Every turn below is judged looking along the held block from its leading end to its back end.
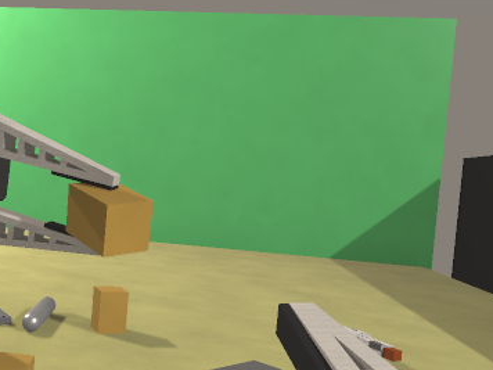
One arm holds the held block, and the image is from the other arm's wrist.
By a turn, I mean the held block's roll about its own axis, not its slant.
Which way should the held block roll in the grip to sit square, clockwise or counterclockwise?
clockwise

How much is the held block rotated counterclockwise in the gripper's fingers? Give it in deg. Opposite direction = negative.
5
